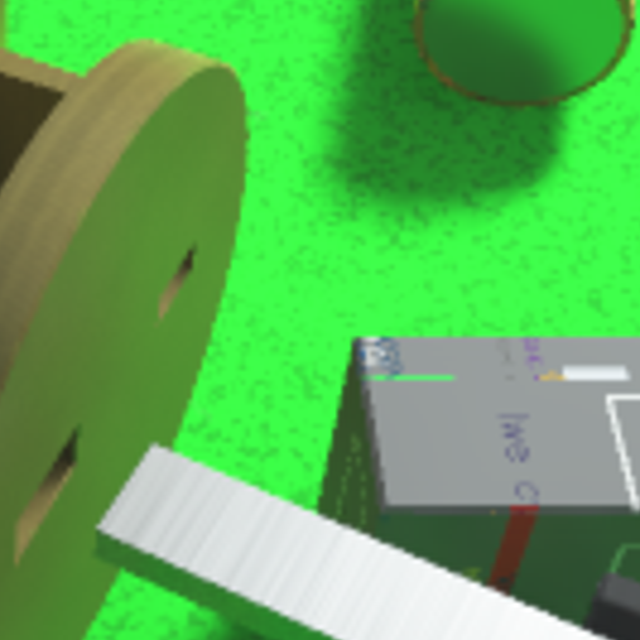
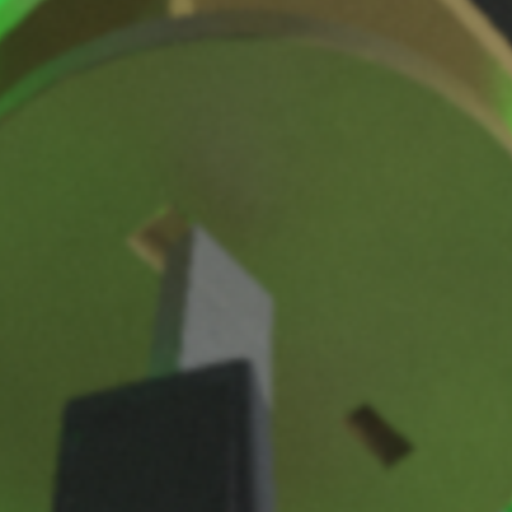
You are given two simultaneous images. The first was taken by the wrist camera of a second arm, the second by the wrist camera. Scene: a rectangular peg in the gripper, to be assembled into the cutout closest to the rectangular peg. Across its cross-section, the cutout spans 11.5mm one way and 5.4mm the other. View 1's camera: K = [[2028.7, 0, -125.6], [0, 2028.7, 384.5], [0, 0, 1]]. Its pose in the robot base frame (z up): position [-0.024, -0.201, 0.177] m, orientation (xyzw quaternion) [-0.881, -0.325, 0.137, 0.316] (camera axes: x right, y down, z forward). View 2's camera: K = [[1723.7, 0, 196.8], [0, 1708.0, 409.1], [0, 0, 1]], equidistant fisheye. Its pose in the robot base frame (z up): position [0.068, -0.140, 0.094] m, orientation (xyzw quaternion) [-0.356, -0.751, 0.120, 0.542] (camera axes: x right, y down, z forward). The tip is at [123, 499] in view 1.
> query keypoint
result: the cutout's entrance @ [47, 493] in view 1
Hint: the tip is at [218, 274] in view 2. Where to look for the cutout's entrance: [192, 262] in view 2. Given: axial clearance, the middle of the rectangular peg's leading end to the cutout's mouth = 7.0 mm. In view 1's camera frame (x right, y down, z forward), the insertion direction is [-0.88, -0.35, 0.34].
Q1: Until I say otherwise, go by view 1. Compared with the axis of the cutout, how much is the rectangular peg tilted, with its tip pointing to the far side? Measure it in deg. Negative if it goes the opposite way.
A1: 2
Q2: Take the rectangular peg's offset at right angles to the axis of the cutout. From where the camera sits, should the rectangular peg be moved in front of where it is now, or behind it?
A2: behind
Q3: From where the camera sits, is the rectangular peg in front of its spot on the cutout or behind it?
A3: in front
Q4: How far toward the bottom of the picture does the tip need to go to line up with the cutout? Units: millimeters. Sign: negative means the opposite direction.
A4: 2
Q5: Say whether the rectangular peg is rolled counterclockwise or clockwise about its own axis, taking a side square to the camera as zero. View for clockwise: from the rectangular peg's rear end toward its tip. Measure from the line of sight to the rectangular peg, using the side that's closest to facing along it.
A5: clockwise
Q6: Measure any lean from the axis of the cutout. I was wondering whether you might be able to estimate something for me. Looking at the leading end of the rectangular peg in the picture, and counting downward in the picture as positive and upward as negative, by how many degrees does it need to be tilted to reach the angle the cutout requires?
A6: +2°
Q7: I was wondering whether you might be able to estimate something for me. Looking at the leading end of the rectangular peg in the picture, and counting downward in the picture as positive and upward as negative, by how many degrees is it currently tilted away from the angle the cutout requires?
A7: -2°
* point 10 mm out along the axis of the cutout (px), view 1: [155, 536]
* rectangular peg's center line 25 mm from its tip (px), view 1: [410, 628]
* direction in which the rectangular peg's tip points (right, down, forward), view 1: [-0.85, -0.38, 0.36]
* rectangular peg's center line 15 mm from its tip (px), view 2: [212, 353]
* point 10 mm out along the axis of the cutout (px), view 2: [191, 314]
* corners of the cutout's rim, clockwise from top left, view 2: [130, 240], [171, 206], [254, 284], [213, 316]
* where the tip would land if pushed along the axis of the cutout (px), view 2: [218, 239]
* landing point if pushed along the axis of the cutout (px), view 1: [47, 469]
